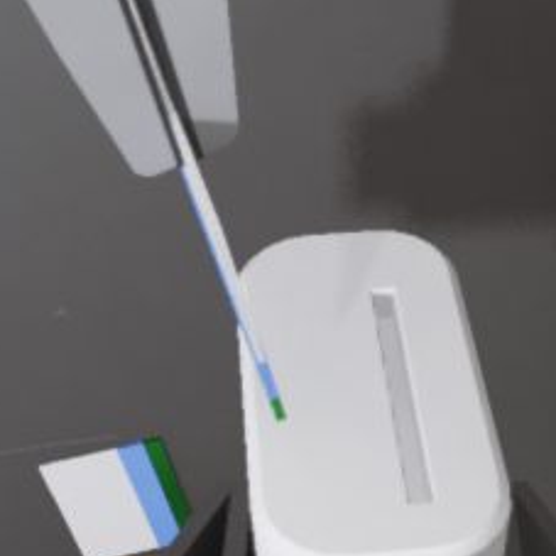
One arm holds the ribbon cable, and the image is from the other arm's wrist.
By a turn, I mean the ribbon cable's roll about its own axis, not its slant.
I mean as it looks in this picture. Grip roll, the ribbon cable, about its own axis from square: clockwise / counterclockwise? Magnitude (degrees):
4° clockwise
